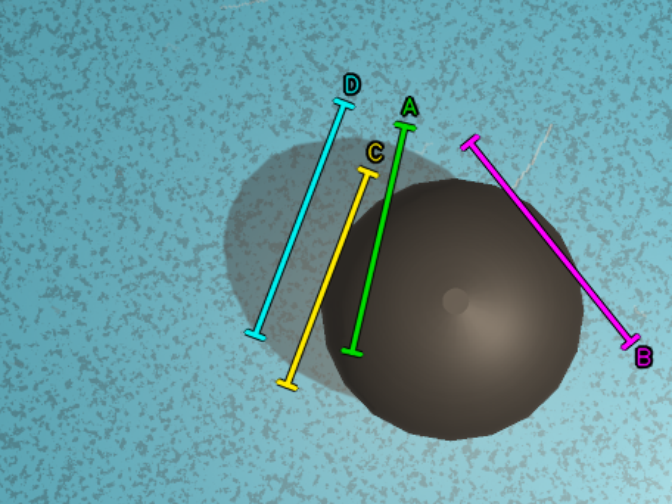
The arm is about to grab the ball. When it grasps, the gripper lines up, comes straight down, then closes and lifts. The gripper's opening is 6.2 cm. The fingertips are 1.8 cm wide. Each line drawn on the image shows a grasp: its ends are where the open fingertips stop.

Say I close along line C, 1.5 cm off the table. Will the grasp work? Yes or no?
No
